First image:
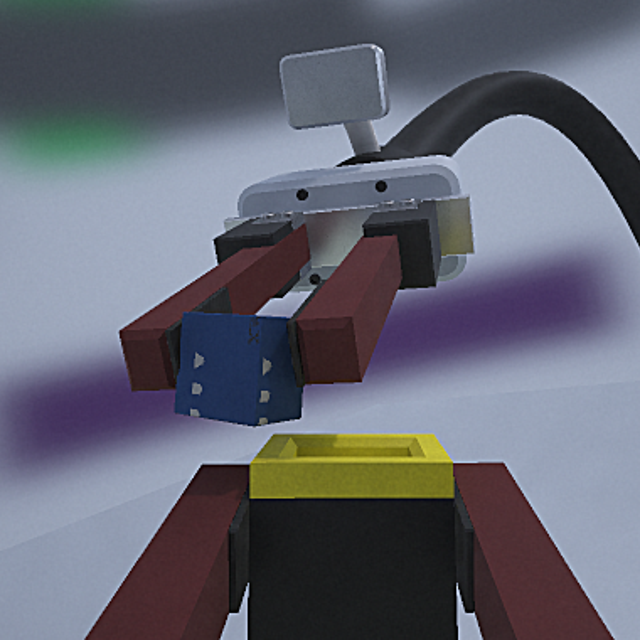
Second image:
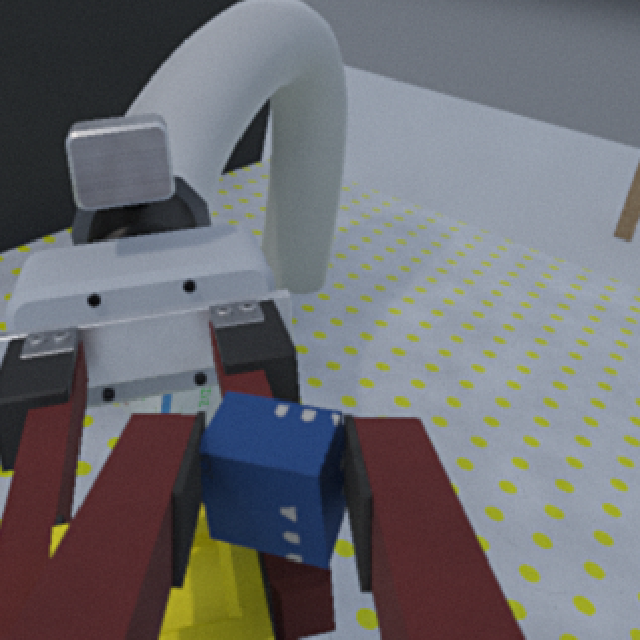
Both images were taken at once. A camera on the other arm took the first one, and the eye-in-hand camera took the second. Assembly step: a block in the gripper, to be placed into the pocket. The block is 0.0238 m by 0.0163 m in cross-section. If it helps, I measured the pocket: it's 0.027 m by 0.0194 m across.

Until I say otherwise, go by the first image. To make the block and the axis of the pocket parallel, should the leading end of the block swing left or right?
Right

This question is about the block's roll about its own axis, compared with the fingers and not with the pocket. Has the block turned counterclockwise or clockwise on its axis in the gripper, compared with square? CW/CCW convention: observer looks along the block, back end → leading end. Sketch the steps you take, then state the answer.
Across its leading end, its midline runs from (200,409) to (278,422)
Square in the fingers, that would run from (190,411) to (287,420)
So it's rolled about 19° clockwise
Answer: Clockwise

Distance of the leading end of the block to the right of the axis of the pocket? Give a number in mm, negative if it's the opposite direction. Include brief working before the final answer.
Leading end at (237,416), pocket at (352,446)
Gap along the axis ≈ 7.0 mm
Pushed straight in, it lands at (237,448)
Its miss has a component of 115.5 px left
Scale that way ≈ 4.43 px/mm
Offset = 115.5 / 4.43 = 26.1 mm
Answer: -26.1

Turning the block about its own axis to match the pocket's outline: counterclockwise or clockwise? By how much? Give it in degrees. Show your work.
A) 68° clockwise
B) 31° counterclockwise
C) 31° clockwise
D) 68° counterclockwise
Across its leading end, its midline runs from (200,409) to (278,422)
Matched to the pocket, that would run from (185,413) to (289,418)
So it's rolled about 31° clockwise
Answer: B
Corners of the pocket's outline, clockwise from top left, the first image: (297,438), (408,438), (415,454), (288,455)
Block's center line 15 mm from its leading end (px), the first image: (242,349)
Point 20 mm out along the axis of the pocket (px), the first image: (352,357)
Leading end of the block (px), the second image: (281,519)
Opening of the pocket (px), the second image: (153,577)
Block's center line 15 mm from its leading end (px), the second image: (273,461)
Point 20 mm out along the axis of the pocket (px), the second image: (141,500)
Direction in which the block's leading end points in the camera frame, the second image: [0.12, 0.92, 0.38]
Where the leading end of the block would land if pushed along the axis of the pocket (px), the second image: (283,544)

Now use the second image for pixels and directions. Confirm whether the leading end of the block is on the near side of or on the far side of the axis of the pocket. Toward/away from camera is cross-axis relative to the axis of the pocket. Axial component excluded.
Far side

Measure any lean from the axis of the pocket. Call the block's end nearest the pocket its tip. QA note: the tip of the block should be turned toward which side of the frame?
Left
